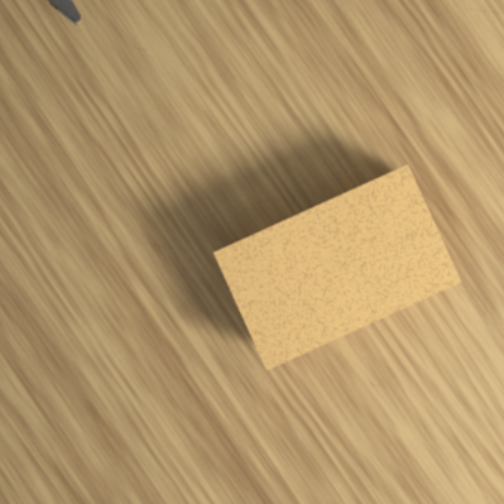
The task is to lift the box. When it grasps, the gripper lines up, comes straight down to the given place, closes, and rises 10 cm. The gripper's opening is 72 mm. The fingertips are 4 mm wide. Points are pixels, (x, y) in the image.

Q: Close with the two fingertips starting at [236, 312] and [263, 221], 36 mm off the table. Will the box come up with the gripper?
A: No
